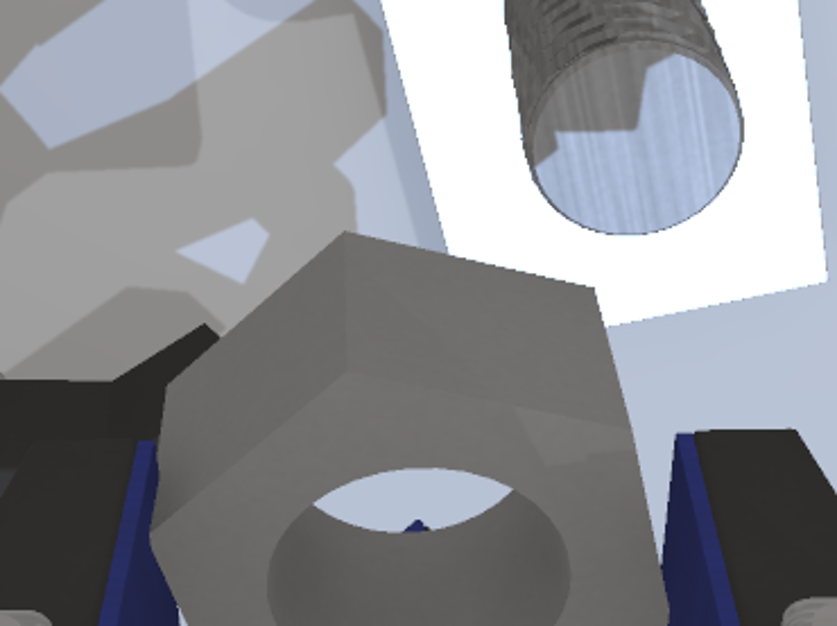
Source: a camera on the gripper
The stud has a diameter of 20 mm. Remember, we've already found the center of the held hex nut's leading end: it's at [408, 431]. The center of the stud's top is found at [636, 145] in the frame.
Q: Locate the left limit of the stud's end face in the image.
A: [533, 159]

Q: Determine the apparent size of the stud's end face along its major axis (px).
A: 209 px

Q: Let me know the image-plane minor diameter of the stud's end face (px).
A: 181 px

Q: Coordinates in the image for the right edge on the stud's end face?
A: [739, 130]

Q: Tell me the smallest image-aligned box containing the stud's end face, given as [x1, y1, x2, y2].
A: [533, 50, 739, 233]

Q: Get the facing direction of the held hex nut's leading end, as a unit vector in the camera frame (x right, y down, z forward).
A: [-0.05, -0.58, 0.81]

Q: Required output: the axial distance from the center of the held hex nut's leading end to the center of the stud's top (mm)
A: 28.9 mm

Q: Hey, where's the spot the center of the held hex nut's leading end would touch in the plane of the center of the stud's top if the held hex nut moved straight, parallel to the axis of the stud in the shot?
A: [406, 237]

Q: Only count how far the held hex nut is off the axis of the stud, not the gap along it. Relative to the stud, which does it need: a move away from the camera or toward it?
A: toward

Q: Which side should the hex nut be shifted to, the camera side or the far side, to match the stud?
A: The camera side, 6.1 mm.

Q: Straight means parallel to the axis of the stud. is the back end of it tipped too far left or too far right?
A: right

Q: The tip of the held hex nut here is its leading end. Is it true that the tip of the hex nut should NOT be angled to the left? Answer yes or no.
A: yes

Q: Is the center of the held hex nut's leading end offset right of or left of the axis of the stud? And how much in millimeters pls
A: Left, 21.4 mm

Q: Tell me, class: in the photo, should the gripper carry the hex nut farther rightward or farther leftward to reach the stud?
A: It should carry it farther rightward.
